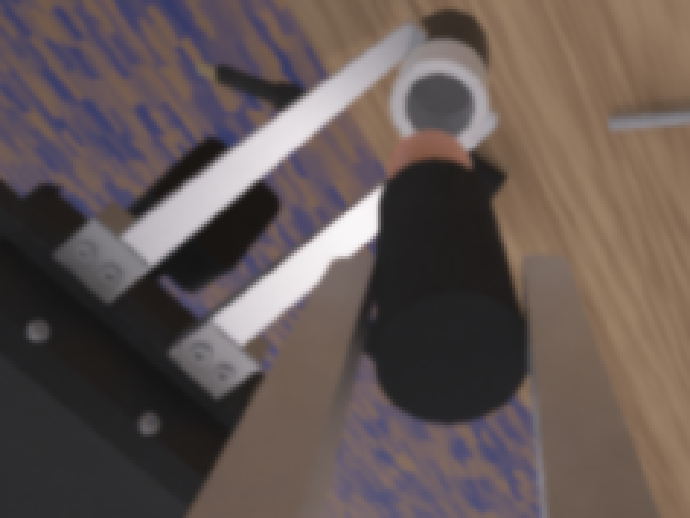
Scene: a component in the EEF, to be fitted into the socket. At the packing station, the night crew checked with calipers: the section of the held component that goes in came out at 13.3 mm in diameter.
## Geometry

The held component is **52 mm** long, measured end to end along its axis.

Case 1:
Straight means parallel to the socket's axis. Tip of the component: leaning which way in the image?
Left
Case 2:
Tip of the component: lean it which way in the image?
Right
